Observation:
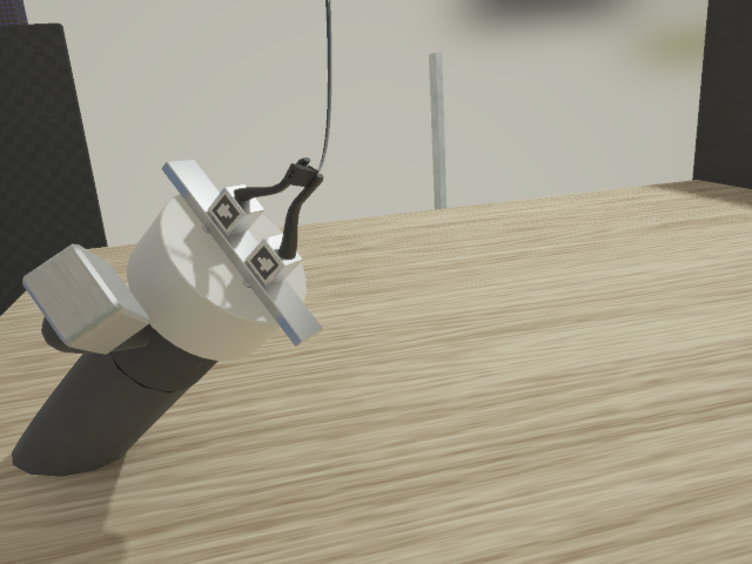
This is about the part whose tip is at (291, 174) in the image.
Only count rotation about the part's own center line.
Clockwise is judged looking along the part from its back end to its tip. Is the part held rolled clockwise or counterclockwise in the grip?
Clockwise
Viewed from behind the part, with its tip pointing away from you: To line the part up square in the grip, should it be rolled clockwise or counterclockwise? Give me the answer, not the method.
Counterclockwise
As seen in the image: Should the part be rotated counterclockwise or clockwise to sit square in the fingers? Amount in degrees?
Clockwise, 19°
